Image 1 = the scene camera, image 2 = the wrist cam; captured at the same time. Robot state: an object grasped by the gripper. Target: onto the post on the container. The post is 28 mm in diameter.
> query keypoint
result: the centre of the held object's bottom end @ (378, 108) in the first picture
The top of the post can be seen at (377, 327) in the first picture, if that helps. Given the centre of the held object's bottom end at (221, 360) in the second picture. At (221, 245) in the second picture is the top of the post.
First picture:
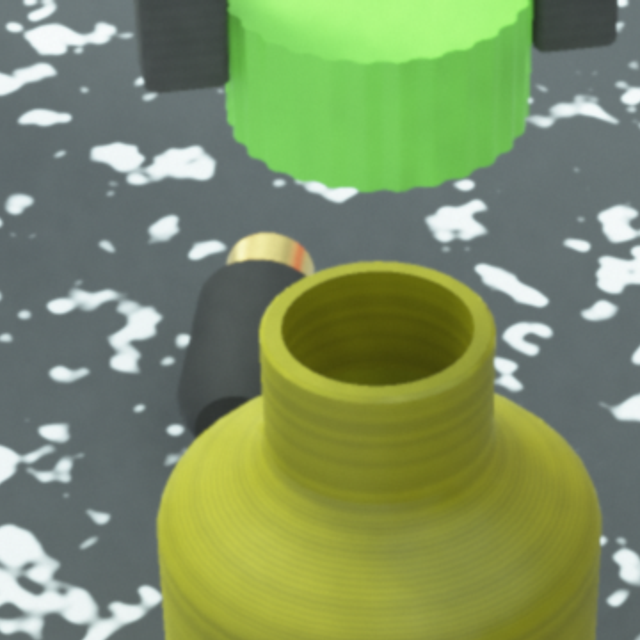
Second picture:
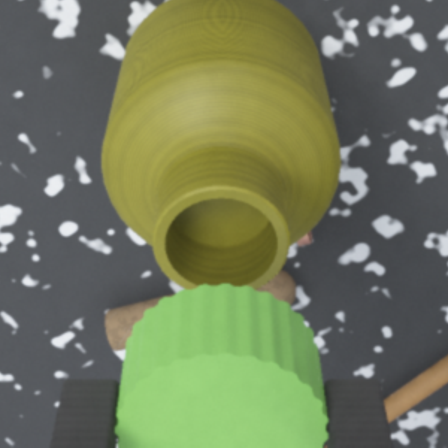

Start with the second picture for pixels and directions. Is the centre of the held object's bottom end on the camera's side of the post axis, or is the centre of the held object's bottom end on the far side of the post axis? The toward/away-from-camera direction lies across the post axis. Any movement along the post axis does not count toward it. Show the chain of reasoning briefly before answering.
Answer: The second picture: leading end at (221, 360), post at (221, 245)
The first picture: leading end at (378, 108), post at (377, 327)
Let g be the gap along the axis, d the offset away from the second picture's camera, and s the offset to the right in the second picture
s ≈ 0.1 mm
In the second picture it looks 19.4 mm out along the axis: 0.6 g + 0.8 d = 19.4
In the first picture it looks 24.1 mm out along the axis: 0.8 g - 0.58 d + 0.11 s = 24.1
Solving: g = 30.9 mm, d = 1.1 mm
Answer: far side
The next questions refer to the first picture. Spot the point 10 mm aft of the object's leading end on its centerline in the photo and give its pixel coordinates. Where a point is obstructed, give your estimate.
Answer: (377, 28)
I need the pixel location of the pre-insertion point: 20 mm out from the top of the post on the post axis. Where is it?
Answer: (376, 185)
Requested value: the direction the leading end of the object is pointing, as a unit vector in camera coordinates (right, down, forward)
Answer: [0.01, 0.76, 0.65]
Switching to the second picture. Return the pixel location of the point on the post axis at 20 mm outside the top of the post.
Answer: (221, 312)
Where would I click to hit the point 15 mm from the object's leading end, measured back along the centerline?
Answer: (221, 430)
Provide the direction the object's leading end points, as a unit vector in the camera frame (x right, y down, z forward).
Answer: [0.00, -0.45, 0.89]
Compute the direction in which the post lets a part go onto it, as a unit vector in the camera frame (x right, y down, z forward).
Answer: [0.00, -0.45, 0.89]
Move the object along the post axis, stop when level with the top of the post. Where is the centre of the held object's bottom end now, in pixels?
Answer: (221, 249)
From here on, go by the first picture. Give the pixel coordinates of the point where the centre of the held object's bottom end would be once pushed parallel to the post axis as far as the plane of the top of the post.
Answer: (379, 332)
